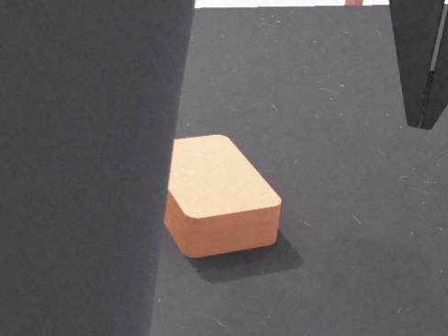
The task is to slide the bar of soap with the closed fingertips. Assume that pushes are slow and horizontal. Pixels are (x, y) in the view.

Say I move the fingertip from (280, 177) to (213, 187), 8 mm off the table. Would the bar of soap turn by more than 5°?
Yes.
